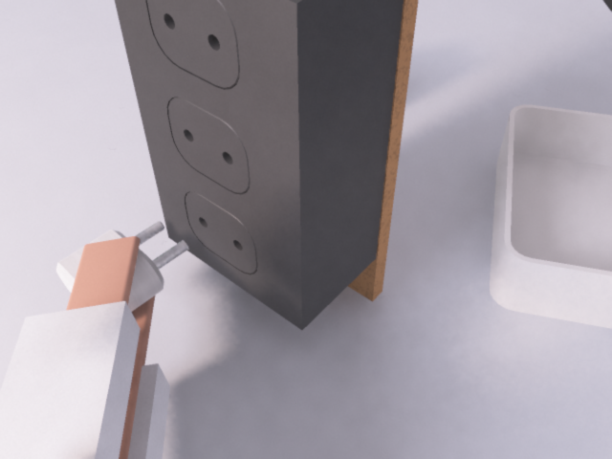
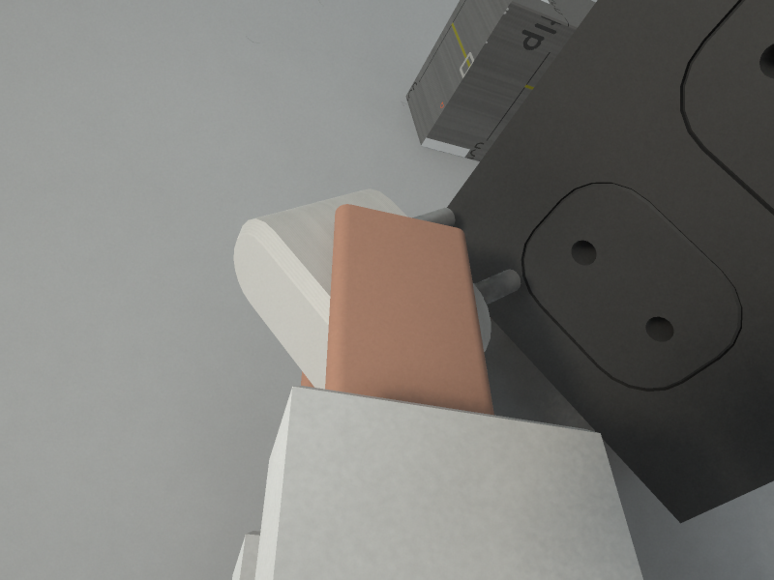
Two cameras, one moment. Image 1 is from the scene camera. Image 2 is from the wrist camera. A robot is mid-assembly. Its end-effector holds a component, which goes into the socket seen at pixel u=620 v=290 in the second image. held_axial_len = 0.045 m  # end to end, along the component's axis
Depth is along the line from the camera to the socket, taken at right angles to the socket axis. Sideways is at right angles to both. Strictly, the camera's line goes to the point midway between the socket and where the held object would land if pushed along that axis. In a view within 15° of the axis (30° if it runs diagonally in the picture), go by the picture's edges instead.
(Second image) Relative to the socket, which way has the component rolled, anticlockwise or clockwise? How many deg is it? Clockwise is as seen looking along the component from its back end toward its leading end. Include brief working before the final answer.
Across its leading end, its midline runs from [442, 211] to [520, 286]
Matched to the socket, that would run from [445, 204] to [516, 292]
So it's rolled about 9° anticlockwise
Answer: 9° anticlockwise
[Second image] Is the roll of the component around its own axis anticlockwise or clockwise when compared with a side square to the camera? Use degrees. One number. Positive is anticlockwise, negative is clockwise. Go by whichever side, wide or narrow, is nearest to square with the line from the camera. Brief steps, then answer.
Across its leading end, its midline runs from [442, 211] to [520, 286]
Square to the camera, that would run from [458, 192] to [501, 302]
So it's rolled about 33° anticlockwise
Answer: 33
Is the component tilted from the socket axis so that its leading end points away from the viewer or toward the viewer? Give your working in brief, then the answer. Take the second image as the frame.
Leading end at [479, 247]
30 mm back along its center line: [364, 292]
If it were straight, that would be at [383, 302]
The difference has a component of 11.2 px away from the viewer
At about 4.08 px/mm, that's 11.2 / 4.08 = 2.7 mm
Its back end leans asin(2.7 / 30) = 5° that way, so its leading end points toward the viewer
Answer: toward
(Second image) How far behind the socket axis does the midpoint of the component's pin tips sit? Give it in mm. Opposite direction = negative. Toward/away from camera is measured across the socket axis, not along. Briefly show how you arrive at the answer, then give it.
The second image: leading end at [479, 247], socket at [620, 290]
The first image: leading end at [173, 234], socket at [220, 233]
Let g be the gap along the axis, d the offset away from the second image's camera, and s the offset downward in the second image
s ≈ -21.9 mm
In the second image it looks 12.8 mm out along the axis: 0.5 g + 0.85 d + 0.15 s = 12.8
In the first image it looks 15.1 mm out along the axis: 0.9 g + 0.38 d - 0.21 s = 15.1
Solving: g = 4.9 mm, d = 16.0 mm
Answer: 16.0
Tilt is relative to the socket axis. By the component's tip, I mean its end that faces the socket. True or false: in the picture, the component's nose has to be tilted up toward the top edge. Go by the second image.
True
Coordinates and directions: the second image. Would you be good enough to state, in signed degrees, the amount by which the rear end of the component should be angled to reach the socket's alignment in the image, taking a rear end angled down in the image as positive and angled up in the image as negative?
+7°
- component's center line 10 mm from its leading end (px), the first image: [153, 247]
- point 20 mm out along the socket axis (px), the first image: [181, 263]
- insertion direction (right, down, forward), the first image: [0.64, -0.55, 0.53]
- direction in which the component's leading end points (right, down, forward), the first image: [0.74, -0.54, 0.41]
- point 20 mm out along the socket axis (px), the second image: [573, 334]
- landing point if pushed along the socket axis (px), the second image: [492, 240]
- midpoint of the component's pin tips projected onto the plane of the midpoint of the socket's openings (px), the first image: [182, 227]
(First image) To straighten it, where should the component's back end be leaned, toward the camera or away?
It should be leaned toward the camera.
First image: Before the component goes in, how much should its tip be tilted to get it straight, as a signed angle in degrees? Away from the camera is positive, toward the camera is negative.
+8°
